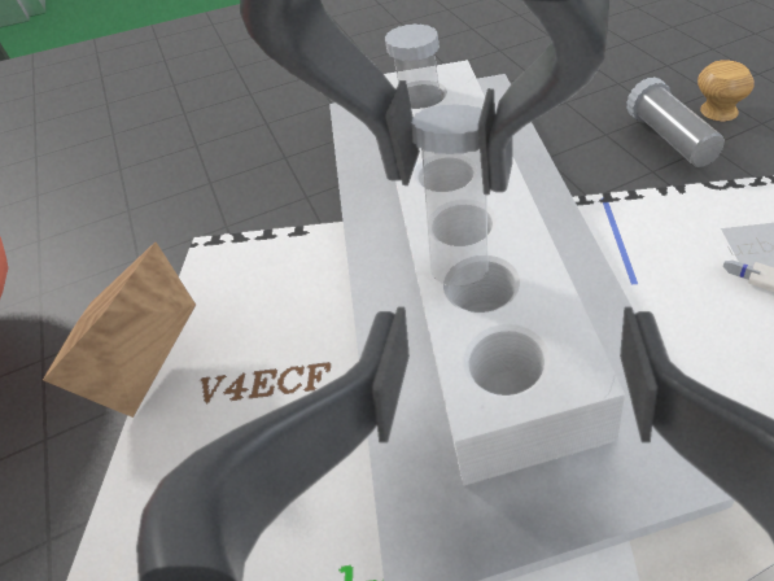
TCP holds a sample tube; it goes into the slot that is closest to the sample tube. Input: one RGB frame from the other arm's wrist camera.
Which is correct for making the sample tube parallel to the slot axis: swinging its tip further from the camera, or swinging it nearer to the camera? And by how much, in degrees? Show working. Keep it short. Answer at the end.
If it were straight, the sample tube would be seen about 43° from end-on
It's seen about 55° from end-on
Its back end leans 55 - 43 = 12° further from the camera, so its tip points nearer to the camera
So: Further, 12°

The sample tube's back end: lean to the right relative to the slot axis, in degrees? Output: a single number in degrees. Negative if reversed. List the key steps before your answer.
Tip at (459, 271)
50 mm back along its center line: (452, 118)
If it were straight, that would be at (441, 138)
The difference has a component of 12.7 px to the right
At about 3.83 px/mm, that's 12.7 / 3.83 = 3.3 mm
Its back end leans asin(3.3 / 50) = 4° that way, so its tip points to the left
So: 4

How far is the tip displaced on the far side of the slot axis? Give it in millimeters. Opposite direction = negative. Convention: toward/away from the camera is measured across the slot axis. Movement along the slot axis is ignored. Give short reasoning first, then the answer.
Tip at (459, 271), slot at (481, 282)
Gap along the axis ≈ 4.5 mm
Pushed straight in, it lands at (461, 281)
Its miss has a component of 4.5 px further from the camera
Scale that way ≈ 2.39 px/mm
Offset = 4.5 / 2.39 = 1.9 mm
So: 1.9
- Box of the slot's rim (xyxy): [447, 258, 515, 309]
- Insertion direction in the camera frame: [0.03, 0.74, 0.67]
